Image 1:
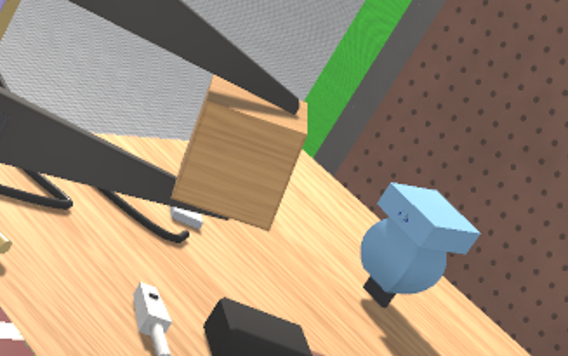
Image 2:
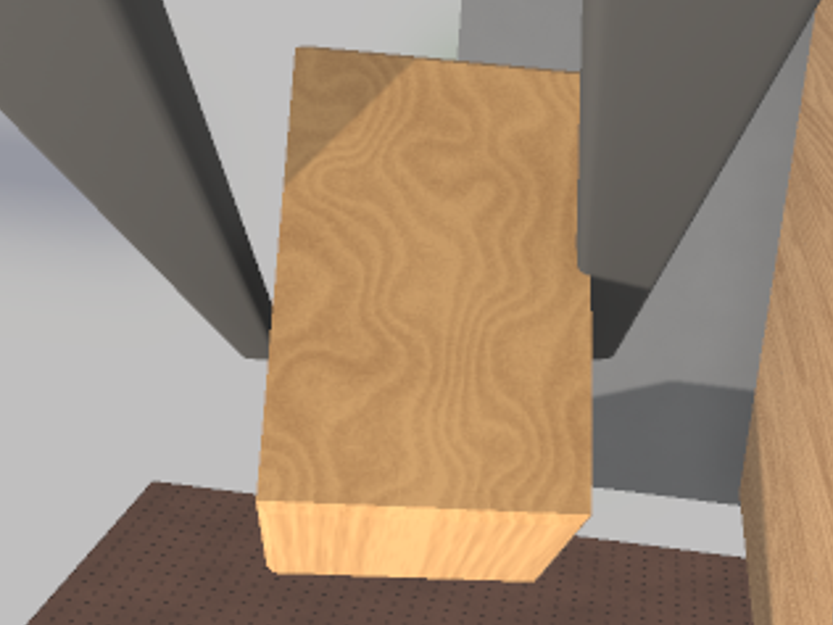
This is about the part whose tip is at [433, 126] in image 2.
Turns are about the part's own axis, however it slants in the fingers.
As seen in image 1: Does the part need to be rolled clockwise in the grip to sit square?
yes
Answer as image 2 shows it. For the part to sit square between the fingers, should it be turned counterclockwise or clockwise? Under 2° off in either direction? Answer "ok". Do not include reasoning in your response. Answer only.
counterclockwise
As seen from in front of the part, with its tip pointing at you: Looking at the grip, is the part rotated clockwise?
no
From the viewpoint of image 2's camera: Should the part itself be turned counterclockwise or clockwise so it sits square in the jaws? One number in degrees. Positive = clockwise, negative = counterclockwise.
-10
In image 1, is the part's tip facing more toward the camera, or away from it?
toward
